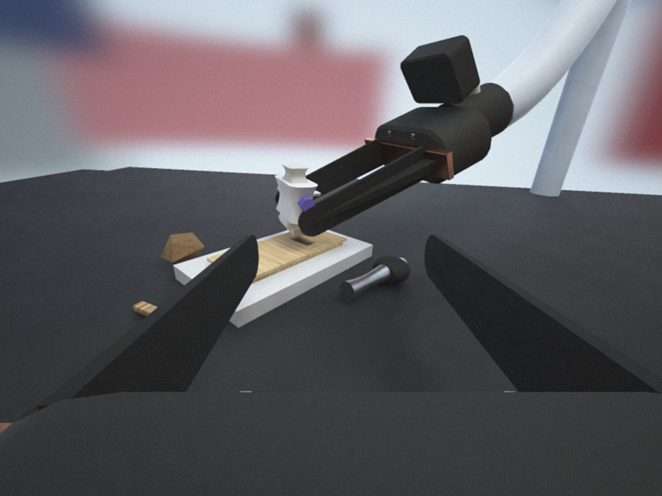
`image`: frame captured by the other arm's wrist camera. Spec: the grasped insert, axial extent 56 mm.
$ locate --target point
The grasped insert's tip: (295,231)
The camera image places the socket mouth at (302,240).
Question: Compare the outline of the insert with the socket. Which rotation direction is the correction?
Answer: Counterclockwise

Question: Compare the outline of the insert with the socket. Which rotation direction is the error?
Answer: Clockwise

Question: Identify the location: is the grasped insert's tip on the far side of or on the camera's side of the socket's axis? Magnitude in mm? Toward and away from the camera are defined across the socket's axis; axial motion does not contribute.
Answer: Hard to tell from this view: somewhere between 2.0 mm to the far side and 12.0 mm to the far side. I'd look again from closer, or from another side.

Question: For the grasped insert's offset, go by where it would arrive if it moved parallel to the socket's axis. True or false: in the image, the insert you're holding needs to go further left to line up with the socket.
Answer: False

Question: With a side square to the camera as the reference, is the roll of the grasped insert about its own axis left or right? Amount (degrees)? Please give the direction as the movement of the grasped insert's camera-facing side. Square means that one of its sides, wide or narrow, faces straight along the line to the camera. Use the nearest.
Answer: 18.2 deg right

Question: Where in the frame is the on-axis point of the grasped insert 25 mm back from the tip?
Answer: (295,203)

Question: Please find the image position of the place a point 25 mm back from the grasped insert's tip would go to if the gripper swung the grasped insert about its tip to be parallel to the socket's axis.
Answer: (295,203)

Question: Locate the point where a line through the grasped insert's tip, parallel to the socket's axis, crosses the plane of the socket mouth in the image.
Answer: (295,238)
